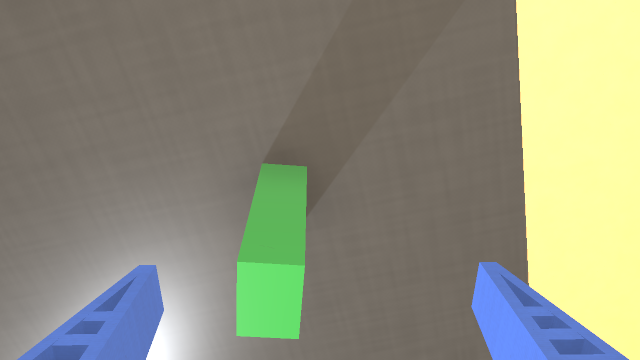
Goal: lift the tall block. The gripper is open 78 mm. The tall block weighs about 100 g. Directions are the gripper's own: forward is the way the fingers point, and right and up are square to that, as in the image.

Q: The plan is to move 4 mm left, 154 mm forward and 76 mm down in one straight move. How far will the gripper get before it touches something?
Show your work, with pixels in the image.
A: Path of the gripper's tip: (318, 286) to (309, 228)
Height above the table: 166 mm to 12 mm
After 164 mm, the body of the gripper hits the tall block at (300, 317).
Answer: About 164 mm

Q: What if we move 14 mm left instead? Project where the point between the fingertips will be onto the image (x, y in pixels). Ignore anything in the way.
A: (261, 287)

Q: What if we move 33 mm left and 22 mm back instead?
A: (159, 355)

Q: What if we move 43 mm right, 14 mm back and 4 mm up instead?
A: (516, 310)

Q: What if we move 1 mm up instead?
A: (318, 282)

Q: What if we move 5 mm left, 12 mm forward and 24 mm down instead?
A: (301, 326)

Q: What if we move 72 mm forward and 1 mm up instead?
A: (316, 168)

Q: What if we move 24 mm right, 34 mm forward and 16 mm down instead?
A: (389, 259)
